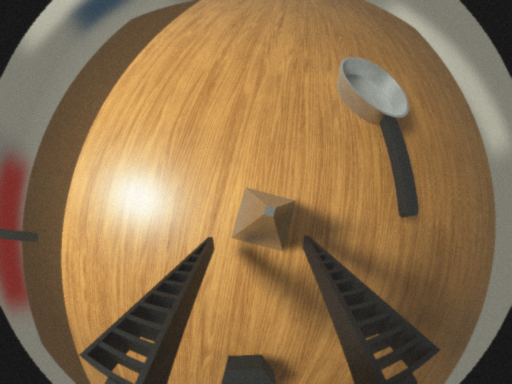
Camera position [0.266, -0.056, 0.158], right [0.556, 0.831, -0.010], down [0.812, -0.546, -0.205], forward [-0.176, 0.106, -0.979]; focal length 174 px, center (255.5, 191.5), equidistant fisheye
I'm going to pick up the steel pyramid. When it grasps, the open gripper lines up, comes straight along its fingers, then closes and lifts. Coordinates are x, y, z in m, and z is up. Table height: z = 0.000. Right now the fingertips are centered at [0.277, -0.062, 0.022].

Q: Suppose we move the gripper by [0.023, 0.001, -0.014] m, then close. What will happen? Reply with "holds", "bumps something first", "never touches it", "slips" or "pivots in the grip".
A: never touches it

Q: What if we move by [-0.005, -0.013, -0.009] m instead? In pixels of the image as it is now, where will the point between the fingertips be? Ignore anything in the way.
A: [242, 246]

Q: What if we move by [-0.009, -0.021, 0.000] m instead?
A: [230, 248]

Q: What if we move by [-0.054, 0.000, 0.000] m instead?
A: [221, 187]
